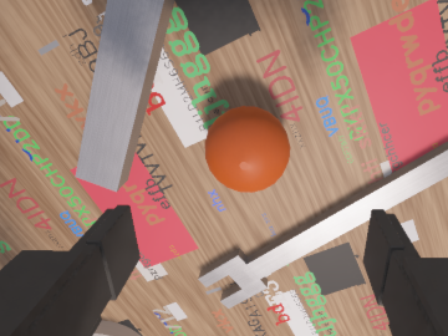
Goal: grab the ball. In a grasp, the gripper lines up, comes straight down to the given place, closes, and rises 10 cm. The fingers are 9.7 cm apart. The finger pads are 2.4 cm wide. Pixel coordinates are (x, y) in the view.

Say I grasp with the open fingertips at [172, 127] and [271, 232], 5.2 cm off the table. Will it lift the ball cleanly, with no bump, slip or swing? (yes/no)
no
